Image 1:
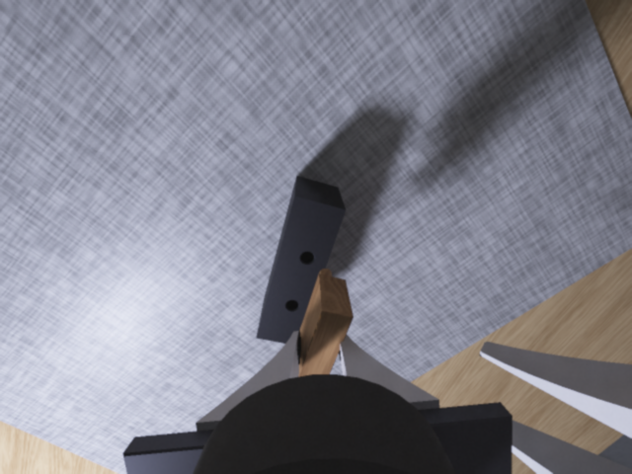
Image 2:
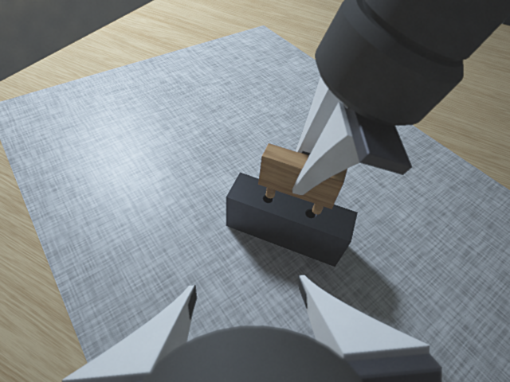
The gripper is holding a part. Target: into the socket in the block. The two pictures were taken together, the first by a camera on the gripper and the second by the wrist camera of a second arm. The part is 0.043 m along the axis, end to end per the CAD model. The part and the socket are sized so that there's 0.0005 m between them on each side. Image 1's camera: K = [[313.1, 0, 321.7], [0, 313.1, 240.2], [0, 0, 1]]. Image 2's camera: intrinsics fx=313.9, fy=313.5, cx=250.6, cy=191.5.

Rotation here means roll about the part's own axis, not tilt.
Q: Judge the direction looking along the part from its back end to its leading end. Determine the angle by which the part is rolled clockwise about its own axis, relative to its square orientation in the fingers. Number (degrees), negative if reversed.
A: 21

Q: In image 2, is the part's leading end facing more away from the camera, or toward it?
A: away

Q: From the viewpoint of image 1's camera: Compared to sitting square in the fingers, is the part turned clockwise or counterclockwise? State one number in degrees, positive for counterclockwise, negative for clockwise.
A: -21

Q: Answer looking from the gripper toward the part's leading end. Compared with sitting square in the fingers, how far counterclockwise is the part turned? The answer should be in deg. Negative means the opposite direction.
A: -21
